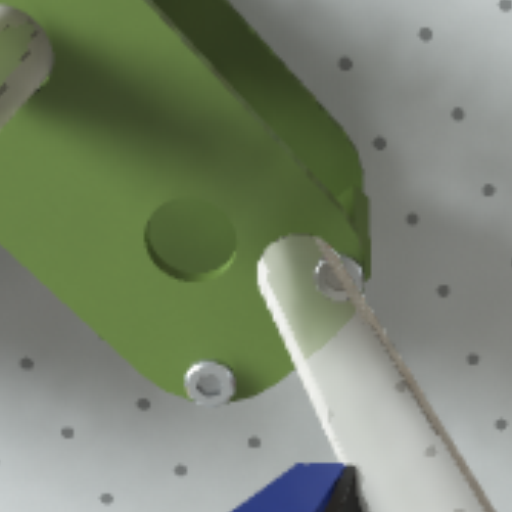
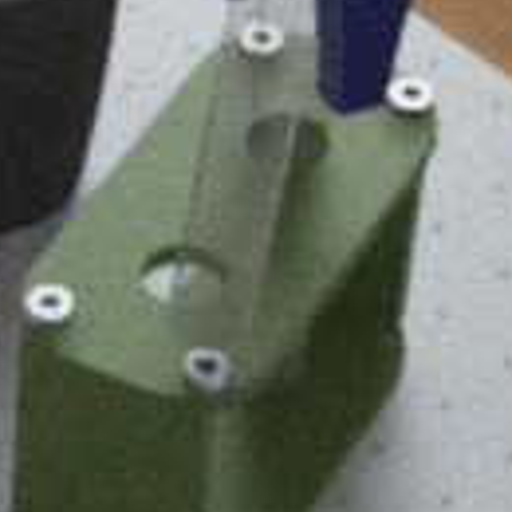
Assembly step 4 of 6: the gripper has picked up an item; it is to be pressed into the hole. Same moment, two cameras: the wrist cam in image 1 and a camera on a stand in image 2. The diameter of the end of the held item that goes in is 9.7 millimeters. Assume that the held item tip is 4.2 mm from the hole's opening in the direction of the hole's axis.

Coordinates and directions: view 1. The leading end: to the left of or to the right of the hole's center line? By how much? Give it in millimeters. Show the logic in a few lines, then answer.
Leading end at (298, 271), hole at (191, 240)
Gap along the axis ≈ 4.2 mm
Pushed straight in, it lands at (299, 260)
Its miss has a component of 110.3 px to the right
Scale that way ≈ 8.9 px/mm
Offset = 110.3 / 8.9 = 12.4 mm
Final answer: 12.4 mm right

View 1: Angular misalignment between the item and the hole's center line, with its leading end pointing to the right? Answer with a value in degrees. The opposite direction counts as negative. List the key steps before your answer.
Leading end at (298, 271)
50 mm back along its center line: (394, 449)
If it were straight, that would be at (279, 447)
The difference has a component of 113.4 px to the right
At about 11.47 px/mm, that's 113.4 / 11.47 = 9.9 mm
Its back end leans asin(9.9 / 50) = 11° that way, so its leading end points to the left
Final answer: -11
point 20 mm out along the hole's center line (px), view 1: (172, 296)
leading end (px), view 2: (207, 320)
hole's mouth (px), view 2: (184, 273)
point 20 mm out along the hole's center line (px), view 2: (195, 149)
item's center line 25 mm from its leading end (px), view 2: (235, 194)
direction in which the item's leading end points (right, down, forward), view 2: [-0.03, 0.55, 0.84]
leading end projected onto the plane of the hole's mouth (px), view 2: (205, 346)

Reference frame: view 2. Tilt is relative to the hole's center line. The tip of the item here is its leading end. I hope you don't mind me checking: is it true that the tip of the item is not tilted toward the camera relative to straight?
Yes

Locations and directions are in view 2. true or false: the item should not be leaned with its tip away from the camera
true
